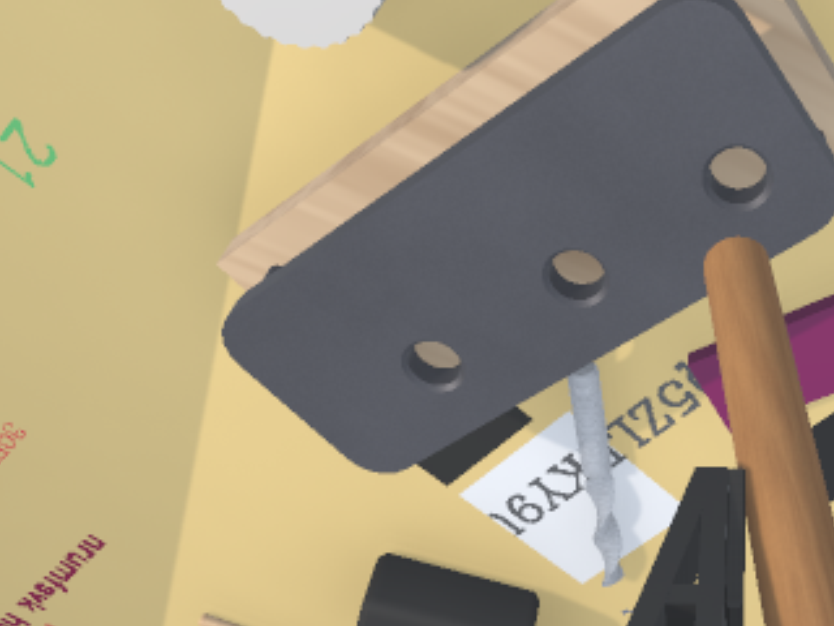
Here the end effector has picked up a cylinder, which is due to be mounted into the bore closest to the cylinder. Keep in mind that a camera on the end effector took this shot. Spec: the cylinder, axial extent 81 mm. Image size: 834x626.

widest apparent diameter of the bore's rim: 60 px
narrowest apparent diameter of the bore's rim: 56 px
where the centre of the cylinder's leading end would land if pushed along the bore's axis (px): (738, 169)

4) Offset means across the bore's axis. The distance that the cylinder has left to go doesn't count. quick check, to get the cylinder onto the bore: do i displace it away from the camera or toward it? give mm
away from the camera, 1.7 mm

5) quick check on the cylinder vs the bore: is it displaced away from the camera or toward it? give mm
toward the camera, 1.7 mm

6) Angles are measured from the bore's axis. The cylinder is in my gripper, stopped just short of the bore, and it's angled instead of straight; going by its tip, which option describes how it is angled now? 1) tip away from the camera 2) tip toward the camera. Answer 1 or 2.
2

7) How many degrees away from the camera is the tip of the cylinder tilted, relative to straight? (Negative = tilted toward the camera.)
-2.0°
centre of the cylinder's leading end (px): (736, 266)
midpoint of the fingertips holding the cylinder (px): (795, 486)
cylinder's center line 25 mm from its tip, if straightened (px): (734, 357)

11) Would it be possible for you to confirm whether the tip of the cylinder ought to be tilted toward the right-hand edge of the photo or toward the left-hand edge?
It ought to be tilted toward the right-hand edge.

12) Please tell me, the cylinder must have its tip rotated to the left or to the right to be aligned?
To the right.
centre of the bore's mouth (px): (738, 179)
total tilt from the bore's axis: 7.6 degrees
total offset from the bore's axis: 1.8 mm
